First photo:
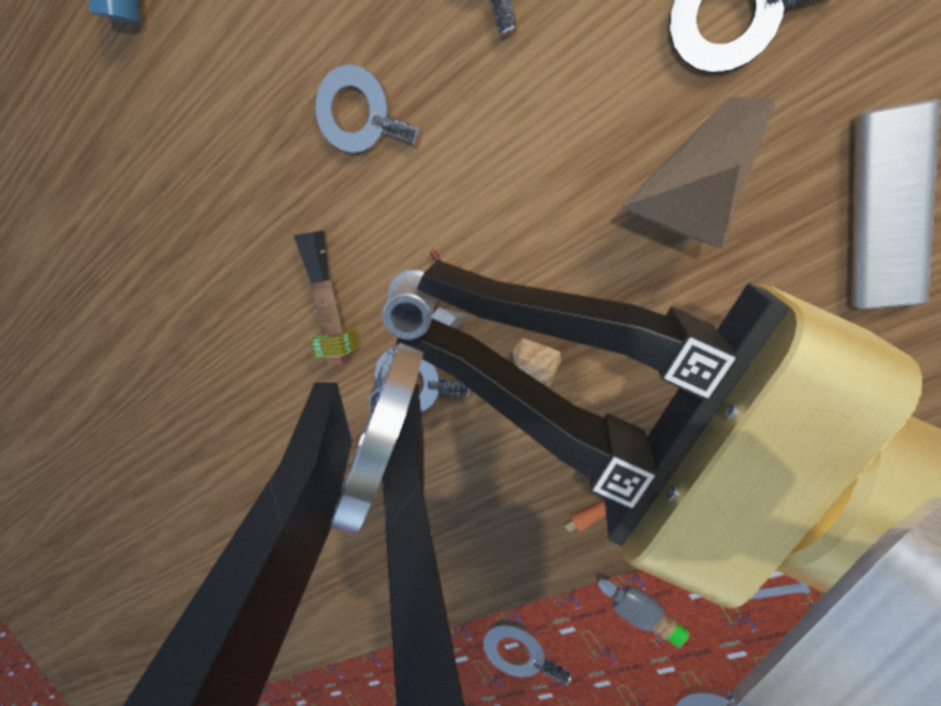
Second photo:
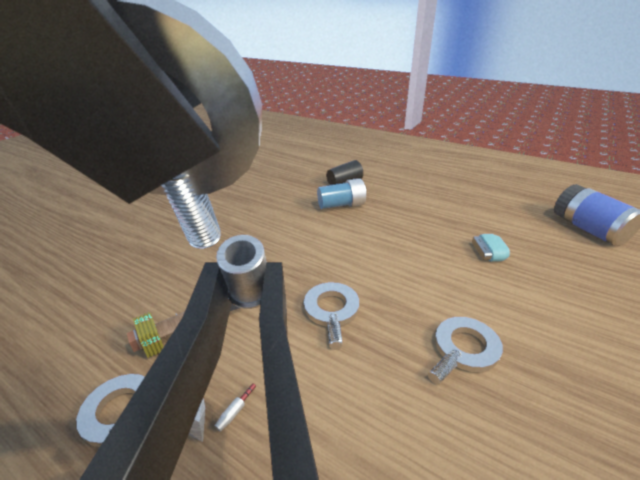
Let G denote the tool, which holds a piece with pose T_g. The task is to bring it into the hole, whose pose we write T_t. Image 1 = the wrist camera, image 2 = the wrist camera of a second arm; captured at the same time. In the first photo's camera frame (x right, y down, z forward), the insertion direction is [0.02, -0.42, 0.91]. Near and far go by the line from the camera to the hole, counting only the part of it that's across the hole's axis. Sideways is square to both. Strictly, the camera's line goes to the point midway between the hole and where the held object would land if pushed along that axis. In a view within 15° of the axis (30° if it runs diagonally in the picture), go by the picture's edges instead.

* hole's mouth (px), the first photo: [406, 317]
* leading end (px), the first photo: [401, 358]
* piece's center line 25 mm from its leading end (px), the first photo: [388, 398]
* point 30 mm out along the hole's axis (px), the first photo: [392, 356]
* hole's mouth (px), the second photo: [240, 252]
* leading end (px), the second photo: [204, 236]
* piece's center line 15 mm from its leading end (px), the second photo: [190, 202]
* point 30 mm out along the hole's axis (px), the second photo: [221, 189]
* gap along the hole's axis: 13.1 mm
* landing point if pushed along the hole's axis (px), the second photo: [214, 260]
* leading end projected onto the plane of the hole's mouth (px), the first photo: [407, 342]

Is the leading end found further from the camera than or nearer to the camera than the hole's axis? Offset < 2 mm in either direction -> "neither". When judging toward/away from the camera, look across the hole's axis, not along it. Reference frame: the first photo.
further

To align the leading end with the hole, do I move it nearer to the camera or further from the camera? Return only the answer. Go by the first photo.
nearer

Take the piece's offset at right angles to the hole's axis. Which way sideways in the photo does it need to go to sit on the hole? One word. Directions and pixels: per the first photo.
left

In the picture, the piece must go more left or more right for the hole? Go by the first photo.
More left
